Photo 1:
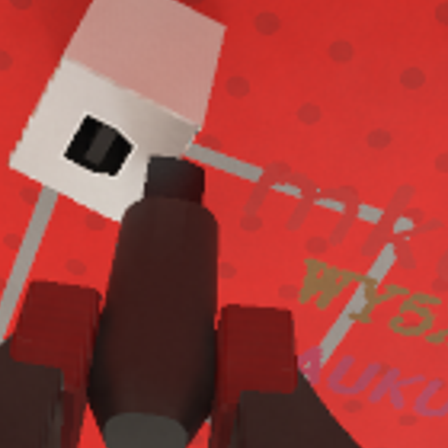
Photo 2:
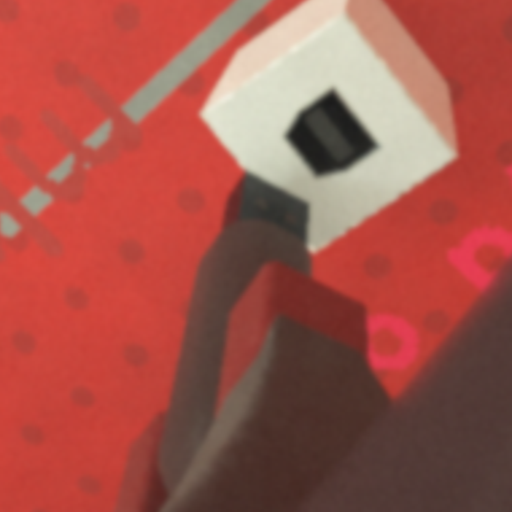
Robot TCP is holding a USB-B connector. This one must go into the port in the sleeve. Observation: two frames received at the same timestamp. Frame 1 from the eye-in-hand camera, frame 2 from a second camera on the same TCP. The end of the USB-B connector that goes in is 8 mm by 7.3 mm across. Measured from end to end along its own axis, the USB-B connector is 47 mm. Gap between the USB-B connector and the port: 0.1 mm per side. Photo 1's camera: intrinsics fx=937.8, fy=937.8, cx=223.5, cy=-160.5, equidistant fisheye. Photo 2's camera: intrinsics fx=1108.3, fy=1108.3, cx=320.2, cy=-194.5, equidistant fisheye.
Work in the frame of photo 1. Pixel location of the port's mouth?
(99, 148)
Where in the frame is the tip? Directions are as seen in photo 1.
(175, 183)
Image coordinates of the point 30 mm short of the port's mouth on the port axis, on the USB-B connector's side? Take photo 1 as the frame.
(39, 299)
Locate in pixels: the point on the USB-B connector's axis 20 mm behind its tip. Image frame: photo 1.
(164, 270)
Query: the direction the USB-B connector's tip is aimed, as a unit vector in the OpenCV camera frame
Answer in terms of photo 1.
[0.01, -0.15, 0.99]
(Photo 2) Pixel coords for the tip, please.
(261, 209)
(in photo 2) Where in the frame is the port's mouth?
(328, 137)
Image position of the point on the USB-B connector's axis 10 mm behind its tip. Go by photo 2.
(255, 257)
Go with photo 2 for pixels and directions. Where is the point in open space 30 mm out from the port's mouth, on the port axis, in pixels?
(305, 248)
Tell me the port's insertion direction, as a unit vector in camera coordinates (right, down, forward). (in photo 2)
[0.07, -0.02, 1.00]
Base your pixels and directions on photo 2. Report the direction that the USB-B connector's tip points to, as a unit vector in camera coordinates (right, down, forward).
[0.01, -0.15, 0.99]
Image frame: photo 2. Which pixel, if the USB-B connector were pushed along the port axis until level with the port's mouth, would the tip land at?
(263, 202)
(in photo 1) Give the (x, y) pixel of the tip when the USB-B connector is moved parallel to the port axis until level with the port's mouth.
(177, 174)
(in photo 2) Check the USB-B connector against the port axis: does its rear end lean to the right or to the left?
Right
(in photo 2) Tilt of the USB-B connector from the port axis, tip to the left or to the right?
Left
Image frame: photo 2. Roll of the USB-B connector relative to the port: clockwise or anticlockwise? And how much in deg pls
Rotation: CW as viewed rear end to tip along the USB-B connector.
Anticlockwise, 21 degrees
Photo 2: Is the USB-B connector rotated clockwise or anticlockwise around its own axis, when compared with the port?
Anticlockwise
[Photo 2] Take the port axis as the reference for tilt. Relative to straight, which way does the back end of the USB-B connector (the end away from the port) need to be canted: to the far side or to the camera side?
Camera side
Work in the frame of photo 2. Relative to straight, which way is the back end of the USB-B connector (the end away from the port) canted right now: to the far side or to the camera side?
Far side
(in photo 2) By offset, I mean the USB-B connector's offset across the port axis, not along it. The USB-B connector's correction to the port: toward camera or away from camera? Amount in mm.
Toward camera, 10 mm.
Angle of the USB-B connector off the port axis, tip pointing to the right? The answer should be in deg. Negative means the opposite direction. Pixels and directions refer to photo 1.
-3
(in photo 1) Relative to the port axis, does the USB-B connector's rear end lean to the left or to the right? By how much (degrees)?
Right, 3 degrees
